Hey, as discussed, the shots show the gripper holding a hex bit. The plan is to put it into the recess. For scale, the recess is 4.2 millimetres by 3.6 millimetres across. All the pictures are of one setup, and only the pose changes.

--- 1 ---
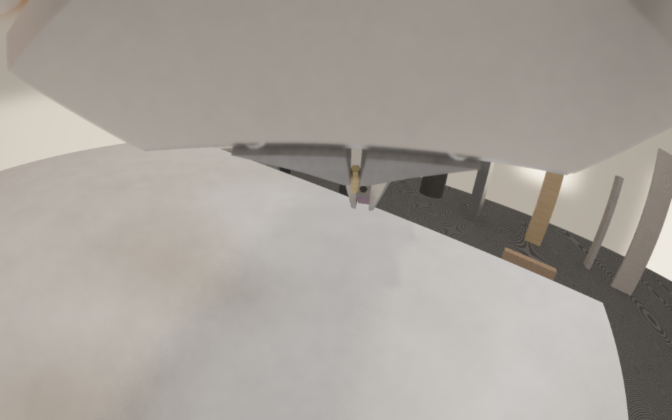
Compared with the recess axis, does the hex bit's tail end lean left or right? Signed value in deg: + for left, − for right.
-4

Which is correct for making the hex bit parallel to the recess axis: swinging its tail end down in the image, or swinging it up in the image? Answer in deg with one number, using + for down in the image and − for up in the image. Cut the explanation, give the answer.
0

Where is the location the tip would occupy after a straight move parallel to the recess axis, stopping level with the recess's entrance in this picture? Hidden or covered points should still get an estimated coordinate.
(354,191)

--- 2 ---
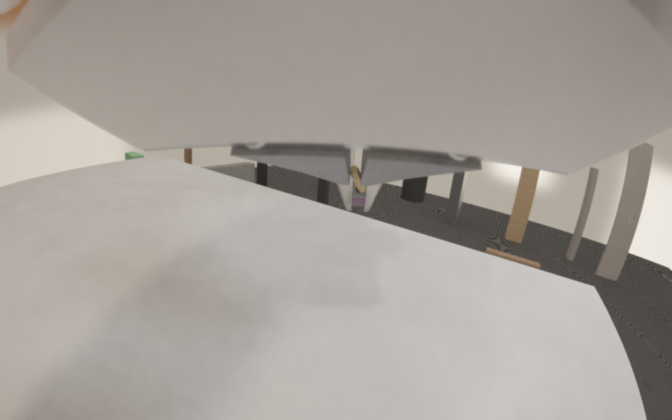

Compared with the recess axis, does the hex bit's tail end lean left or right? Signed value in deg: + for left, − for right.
7

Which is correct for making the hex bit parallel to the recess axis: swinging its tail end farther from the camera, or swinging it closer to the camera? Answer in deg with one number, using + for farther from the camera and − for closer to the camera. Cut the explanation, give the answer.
5

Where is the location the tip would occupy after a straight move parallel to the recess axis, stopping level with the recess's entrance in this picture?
(361,190)

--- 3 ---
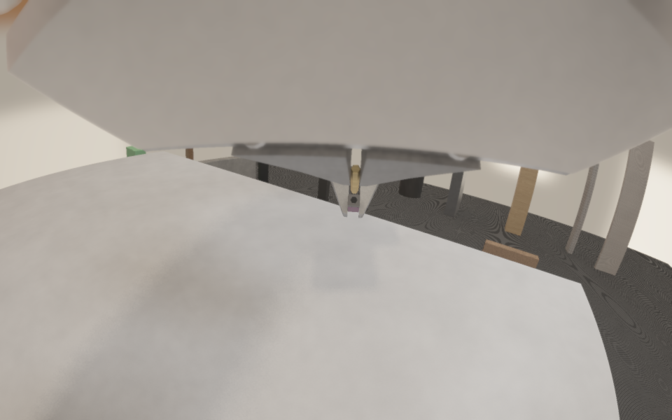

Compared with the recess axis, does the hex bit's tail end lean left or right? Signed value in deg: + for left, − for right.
0

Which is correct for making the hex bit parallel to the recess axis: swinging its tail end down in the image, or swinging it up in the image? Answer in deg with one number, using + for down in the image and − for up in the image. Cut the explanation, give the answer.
0

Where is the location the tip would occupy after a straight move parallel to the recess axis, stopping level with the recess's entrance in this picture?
(353,199)

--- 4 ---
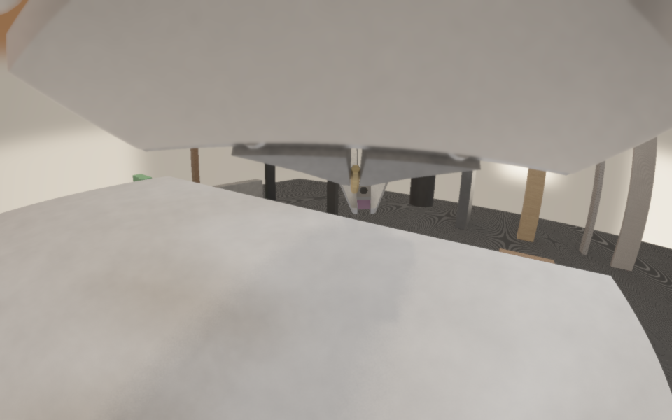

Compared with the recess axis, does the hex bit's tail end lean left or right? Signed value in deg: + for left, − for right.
-3

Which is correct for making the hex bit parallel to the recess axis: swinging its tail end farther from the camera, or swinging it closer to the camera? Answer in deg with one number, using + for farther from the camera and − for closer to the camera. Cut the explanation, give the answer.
5

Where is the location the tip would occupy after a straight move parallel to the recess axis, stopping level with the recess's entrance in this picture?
(354,190)

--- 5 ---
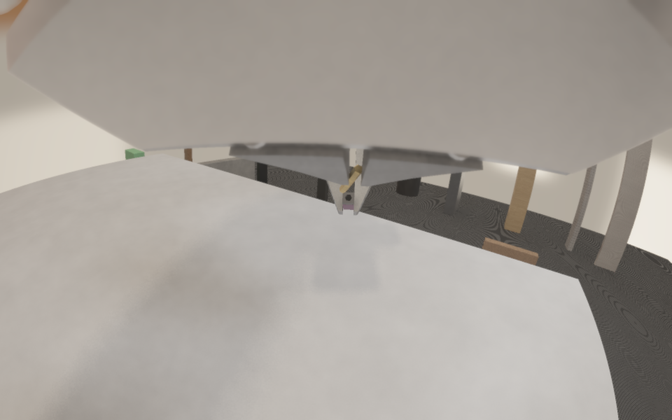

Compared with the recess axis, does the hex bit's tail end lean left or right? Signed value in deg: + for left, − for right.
-12

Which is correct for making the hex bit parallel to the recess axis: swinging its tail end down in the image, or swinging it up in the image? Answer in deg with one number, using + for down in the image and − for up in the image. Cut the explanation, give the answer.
0

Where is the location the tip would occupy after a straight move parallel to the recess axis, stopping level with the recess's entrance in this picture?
(344,200)

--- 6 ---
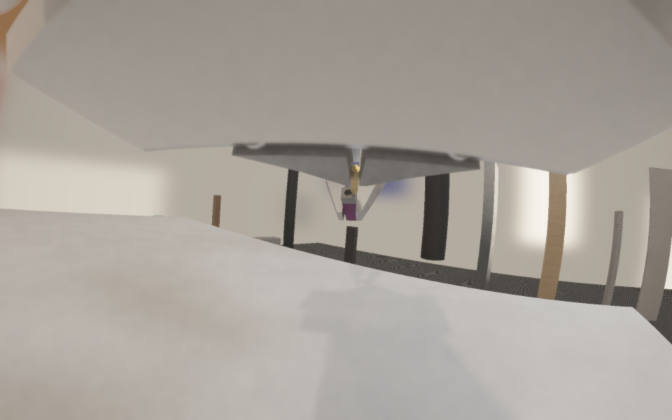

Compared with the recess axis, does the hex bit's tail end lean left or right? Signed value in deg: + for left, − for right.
-3

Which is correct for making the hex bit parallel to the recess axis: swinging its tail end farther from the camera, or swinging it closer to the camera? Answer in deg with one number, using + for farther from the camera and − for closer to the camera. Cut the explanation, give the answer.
21

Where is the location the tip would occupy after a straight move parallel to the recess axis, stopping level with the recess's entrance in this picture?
(354,193)
